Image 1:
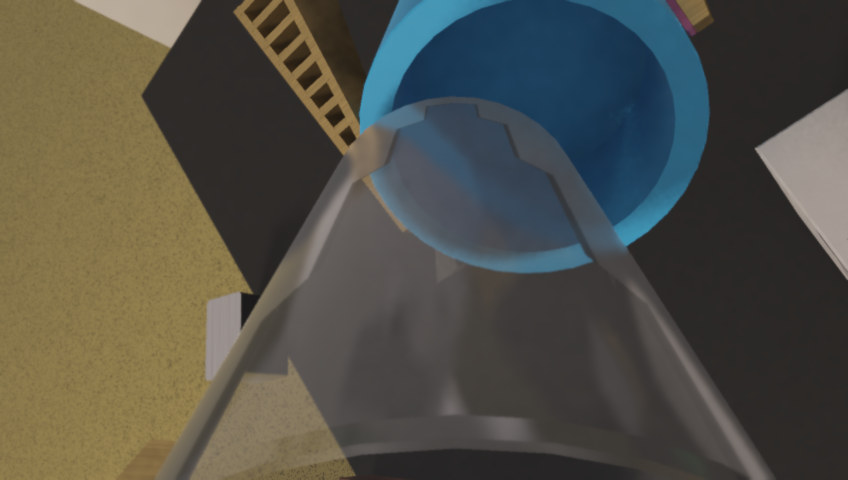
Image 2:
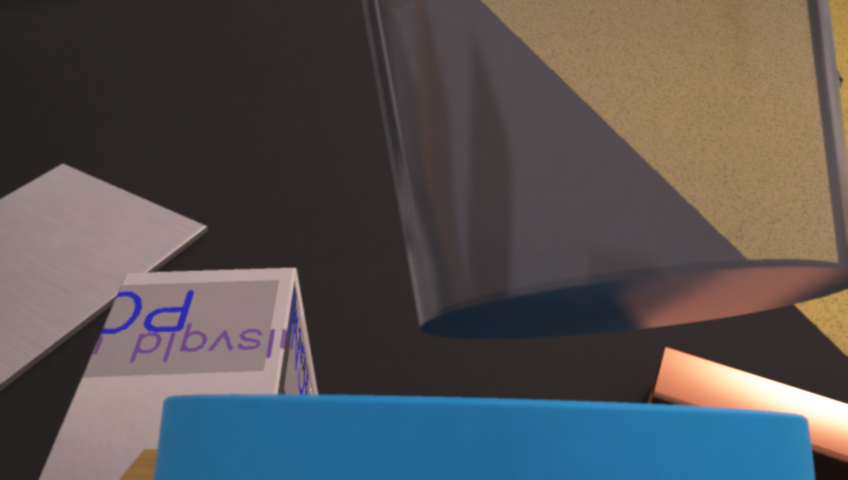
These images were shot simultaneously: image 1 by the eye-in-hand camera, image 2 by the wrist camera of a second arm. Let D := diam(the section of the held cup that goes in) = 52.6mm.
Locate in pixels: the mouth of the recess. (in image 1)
(528, 140)
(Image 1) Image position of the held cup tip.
(454, 217)
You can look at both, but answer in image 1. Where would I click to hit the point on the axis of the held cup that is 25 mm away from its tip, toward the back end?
(455, 286)
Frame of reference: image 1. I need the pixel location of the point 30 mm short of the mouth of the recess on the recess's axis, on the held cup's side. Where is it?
(532, 220)
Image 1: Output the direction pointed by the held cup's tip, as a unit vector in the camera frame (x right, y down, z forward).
[0.03, -0.52, 0.85]
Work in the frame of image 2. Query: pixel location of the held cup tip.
(624, 312)
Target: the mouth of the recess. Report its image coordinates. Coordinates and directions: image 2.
(474, 408)
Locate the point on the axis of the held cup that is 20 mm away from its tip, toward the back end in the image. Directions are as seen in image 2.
(602, 165)
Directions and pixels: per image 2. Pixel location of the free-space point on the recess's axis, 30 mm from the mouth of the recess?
(476, 181)
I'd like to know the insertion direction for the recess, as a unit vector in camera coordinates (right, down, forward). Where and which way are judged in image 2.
[-0.03, 0.97, -0.26]
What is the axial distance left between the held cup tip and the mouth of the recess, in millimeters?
12.5
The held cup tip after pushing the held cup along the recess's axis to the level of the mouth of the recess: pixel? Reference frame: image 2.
(629, 413)
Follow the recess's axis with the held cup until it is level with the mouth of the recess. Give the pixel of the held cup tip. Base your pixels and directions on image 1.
(457, 185)
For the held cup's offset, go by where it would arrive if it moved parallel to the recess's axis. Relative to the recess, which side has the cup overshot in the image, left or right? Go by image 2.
Right
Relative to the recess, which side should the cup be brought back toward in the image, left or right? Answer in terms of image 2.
Left
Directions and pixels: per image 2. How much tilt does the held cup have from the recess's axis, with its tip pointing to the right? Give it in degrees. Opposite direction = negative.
+6
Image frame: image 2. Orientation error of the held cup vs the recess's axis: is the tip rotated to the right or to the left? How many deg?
6 deg right
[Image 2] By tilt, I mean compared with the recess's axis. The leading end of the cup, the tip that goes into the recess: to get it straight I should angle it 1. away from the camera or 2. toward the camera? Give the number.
2
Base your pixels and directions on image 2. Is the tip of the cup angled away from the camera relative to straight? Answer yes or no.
yes
